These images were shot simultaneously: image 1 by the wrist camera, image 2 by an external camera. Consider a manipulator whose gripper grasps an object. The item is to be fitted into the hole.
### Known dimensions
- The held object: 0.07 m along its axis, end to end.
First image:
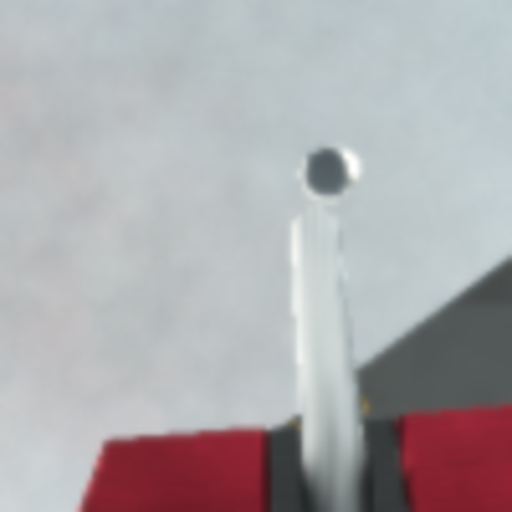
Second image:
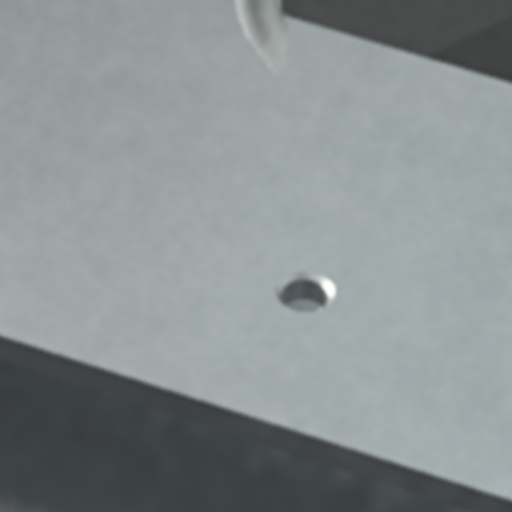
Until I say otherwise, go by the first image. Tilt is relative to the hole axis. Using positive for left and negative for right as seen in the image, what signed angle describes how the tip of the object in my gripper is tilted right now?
-7°
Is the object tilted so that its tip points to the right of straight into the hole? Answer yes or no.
yes
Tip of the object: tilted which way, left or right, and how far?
7° to the right
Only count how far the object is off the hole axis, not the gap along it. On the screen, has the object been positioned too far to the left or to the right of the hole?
It has been positioned too far to the left.
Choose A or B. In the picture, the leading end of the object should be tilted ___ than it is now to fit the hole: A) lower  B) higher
A
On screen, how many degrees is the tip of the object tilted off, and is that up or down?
12°, up
